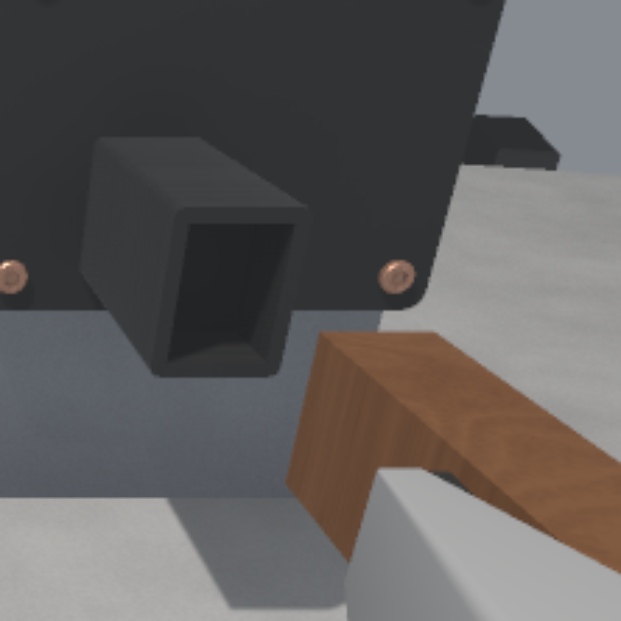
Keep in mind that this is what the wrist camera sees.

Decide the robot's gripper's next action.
Move the grasped part 0.7 mm down in the image. Then push it straight in.
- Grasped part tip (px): (357, 410)
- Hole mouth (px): (229, 295)
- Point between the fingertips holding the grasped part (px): (503, 522)
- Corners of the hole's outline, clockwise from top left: (189, 223), (295, 223), (266, 362), (166, 362)

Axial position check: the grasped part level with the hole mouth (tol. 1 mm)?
No
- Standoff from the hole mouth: 34.9 mm
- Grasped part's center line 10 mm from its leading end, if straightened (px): (409, 459)
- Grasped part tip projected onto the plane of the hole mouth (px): (230, 289)
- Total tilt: 0 degrees
